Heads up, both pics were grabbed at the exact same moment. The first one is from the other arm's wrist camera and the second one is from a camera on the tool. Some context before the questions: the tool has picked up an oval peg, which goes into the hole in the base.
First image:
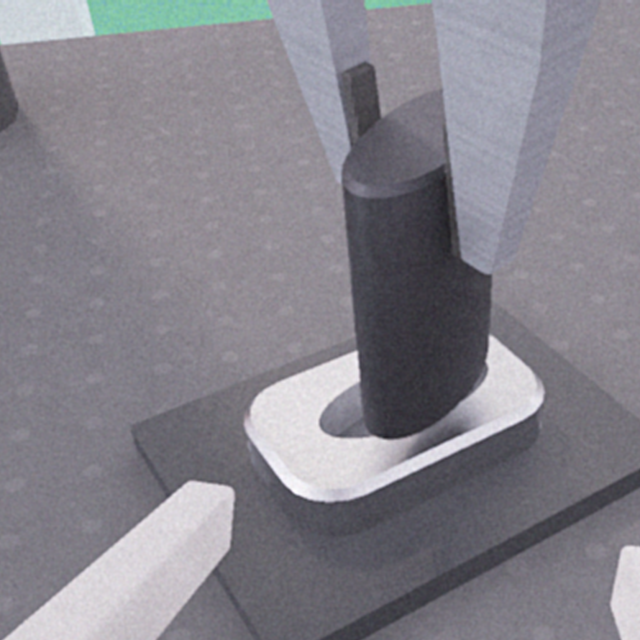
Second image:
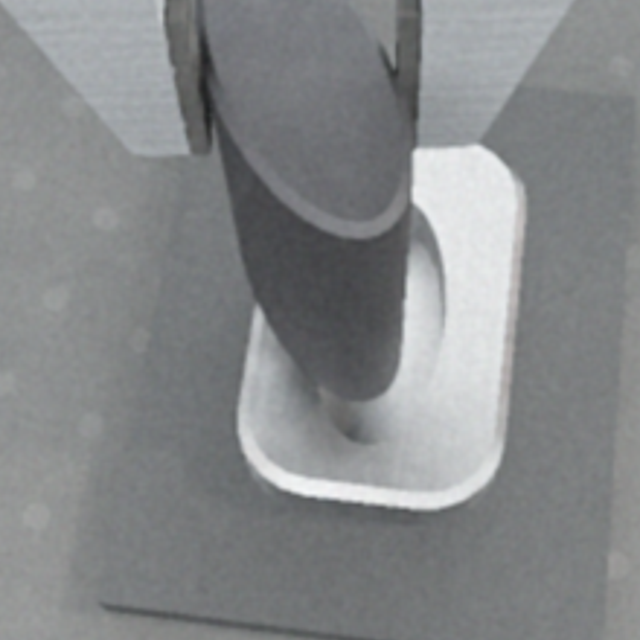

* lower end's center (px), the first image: (428, 378)
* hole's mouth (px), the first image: (406, 393)
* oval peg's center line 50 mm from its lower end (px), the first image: (424, 141)
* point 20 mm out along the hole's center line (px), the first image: (402, 317)
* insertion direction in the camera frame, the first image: [0.01, 0.72, 0.69]
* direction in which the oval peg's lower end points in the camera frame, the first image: [0.01, 0.71, 0.70]
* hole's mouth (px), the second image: (380, 314)
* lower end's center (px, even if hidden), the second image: (318, 278)
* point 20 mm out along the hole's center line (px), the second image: (382, 256)
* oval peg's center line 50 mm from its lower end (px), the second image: (302, 81)
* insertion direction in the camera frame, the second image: [0.03, 0.36, 0.93]
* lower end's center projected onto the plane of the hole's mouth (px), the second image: (320, 308)
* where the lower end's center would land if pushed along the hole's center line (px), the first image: (429, 417)
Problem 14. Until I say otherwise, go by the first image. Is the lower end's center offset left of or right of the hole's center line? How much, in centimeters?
right, 0.47 cm
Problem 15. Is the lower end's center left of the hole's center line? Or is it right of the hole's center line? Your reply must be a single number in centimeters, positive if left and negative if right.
-0.47
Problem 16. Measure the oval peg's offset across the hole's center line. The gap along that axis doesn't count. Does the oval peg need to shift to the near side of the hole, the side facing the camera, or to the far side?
far
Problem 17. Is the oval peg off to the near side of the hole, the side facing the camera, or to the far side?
near
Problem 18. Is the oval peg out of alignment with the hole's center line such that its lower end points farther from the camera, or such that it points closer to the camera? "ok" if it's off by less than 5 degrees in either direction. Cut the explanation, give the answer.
ok
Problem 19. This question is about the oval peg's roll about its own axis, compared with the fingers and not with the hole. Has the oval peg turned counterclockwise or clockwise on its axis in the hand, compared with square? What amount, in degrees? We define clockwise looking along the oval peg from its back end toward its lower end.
counterclockwise, 22 degrees
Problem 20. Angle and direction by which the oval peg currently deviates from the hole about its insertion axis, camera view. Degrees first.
30° counterclockwise
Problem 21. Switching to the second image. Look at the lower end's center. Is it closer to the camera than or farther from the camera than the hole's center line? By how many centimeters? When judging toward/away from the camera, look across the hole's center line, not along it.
farther, 0.13 cm
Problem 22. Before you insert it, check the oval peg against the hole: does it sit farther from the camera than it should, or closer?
Farther
